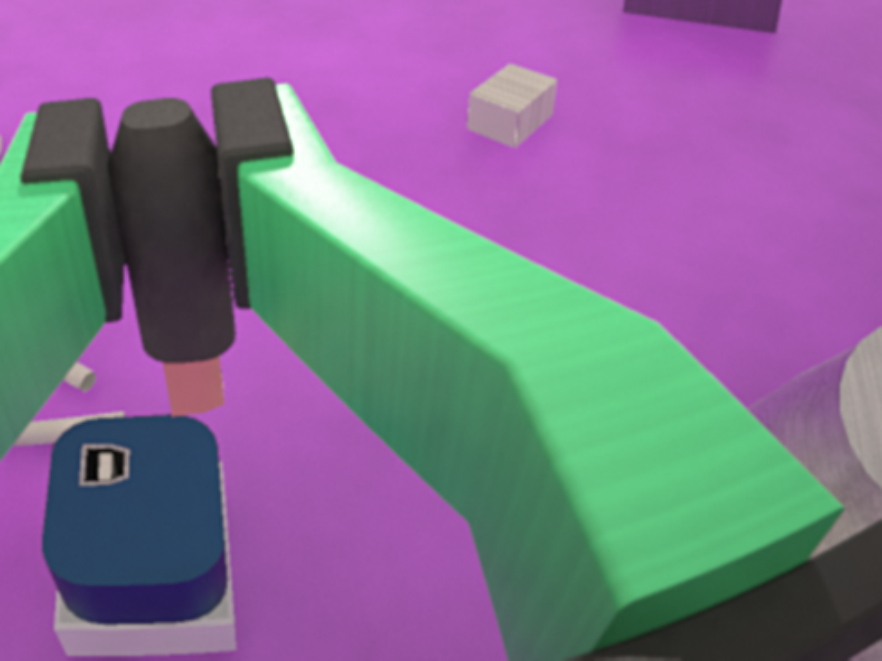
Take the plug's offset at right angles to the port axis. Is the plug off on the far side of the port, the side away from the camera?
No
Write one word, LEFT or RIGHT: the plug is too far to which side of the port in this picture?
RIGHT
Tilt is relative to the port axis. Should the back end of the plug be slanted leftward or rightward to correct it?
It should be slanted rightward.
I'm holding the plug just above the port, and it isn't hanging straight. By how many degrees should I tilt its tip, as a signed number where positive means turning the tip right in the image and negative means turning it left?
-2°
